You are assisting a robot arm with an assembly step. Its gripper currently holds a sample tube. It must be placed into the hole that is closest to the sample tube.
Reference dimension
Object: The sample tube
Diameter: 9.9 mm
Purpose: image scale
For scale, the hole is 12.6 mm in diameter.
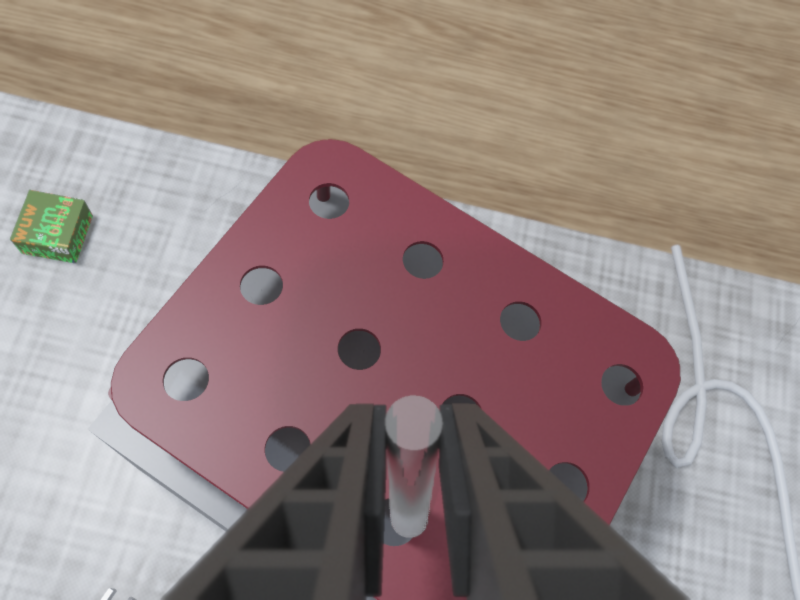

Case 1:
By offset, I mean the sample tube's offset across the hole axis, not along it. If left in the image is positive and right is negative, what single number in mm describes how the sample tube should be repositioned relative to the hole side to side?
+3 mm
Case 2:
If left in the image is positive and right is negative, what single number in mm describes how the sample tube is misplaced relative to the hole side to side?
-3 mm
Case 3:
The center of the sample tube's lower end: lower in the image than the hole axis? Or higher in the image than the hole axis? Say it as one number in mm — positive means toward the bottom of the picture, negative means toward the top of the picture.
0
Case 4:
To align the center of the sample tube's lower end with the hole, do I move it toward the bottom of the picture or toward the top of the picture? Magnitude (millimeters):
0 mm
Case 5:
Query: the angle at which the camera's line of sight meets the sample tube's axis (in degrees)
12
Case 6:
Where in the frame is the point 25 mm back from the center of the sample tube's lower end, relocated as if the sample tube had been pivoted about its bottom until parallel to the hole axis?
(420,506)
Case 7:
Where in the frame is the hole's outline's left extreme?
(370,521)
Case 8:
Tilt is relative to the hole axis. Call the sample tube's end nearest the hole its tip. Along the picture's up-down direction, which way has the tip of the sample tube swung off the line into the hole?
Downward
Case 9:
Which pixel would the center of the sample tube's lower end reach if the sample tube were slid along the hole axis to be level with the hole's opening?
(407,521)
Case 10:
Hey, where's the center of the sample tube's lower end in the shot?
(409,518)
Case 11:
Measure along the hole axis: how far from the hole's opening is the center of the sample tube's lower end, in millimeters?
Unclear from nearly end-on: about 0 to 16 mm. A side view would help.
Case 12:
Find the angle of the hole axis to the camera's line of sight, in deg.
8
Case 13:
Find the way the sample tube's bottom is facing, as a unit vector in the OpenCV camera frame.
[0.00, 0.47, 0.88]
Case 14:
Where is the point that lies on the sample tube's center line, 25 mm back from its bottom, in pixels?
(410,495)
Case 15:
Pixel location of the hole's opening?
(394,521)
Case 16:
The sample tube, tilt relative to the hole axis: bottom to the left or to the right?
right
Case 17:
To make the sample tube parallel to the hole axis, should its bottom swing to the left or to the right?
left
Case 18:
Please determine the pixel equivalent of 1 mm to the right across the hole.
3.7
